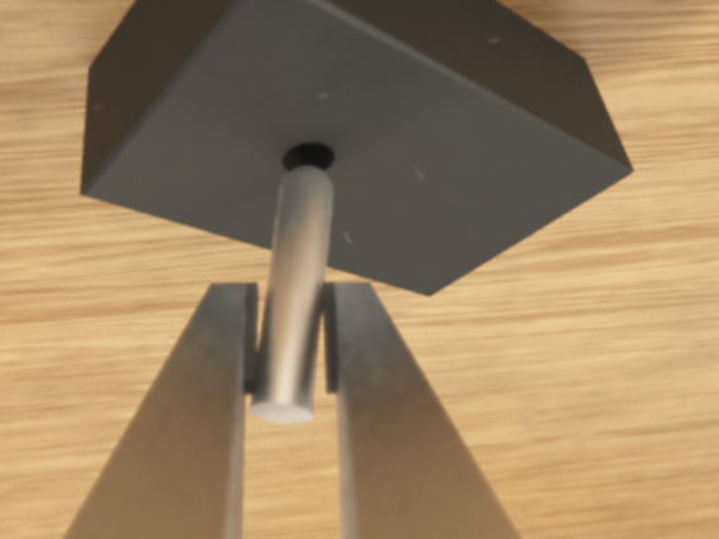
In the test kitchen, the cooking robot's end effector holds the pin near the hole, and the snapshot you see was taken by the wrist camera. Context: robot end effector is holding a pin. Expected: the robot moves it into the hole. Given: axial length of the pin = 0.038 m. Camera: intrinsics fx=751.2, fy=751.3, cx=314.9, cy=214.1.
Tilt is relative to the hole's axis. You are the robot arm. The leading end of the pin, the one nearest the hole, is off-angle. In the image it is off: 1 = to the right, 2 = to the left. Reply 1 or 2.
1

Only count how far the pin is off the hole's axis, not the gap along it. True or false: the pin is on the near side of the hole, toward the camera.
False

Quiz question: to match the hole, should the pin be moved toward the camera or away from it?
Toward it

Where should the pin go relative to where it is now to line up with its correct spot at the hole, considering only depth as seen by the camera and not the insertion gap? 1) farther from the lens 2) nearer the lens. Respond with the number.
2
